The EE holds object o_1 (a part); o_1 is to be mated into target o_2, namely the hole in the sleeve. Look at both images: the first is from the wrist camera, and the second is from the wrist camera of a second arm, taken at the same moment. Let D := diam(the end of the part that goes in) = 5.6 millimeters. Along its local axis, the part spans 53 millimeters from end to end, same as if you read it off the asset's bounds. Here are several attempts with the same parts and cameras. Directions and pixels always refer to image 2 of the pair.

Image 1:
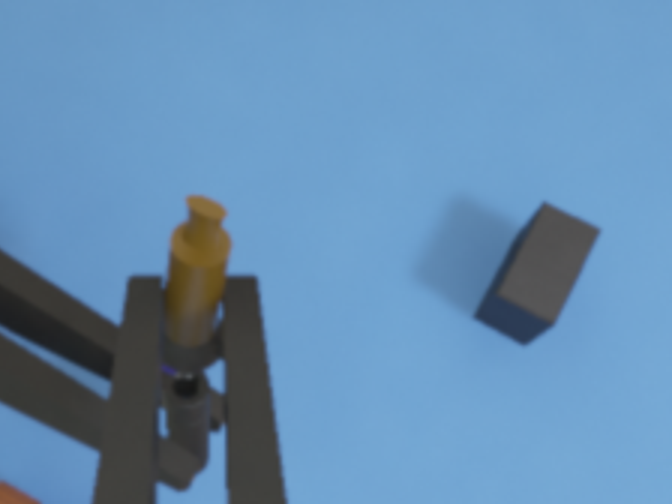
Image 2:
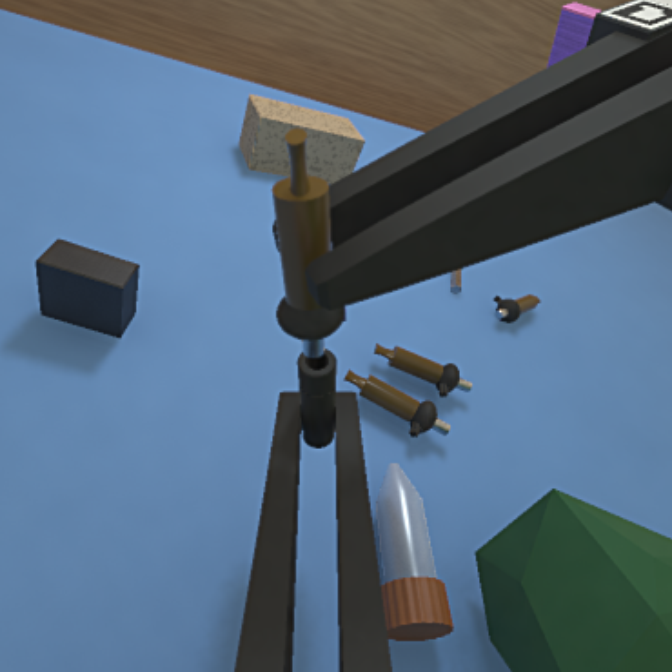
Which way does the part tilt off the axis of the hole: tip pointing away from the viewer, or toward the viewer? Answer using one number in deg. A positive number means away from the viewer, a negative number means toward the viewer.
-5

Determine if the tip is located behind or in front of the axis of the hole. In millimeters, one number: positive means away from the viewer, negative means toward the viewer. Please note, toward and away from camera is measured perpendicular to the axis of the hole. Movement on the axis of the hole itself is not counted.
-1.2

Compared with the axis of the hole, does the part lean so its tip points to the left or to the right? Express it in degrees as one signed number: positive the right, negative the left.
+2
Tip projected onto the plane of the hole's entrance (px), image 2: (314, 364)

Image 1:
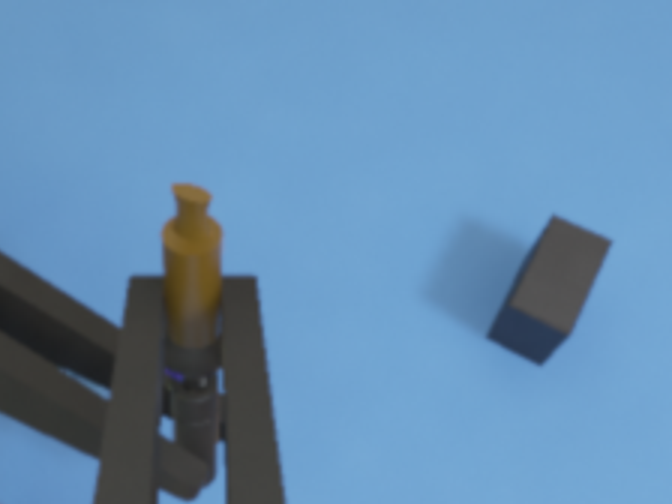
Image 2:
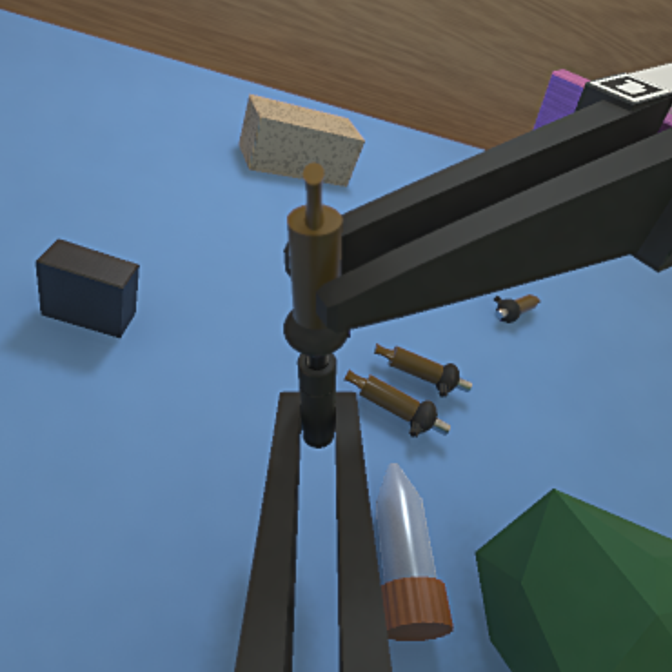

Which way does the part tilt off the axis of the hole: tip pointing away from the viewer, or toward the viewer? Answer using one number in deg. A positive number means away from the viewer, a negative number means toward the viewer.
0

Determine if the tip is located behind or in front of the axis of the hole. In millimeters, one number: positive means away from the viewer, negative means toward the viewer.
-0.1

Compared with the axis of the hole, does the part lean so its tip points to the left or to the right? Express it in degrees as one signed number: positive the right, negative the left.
0
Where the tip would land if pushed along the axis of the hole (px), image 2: (317, 361)
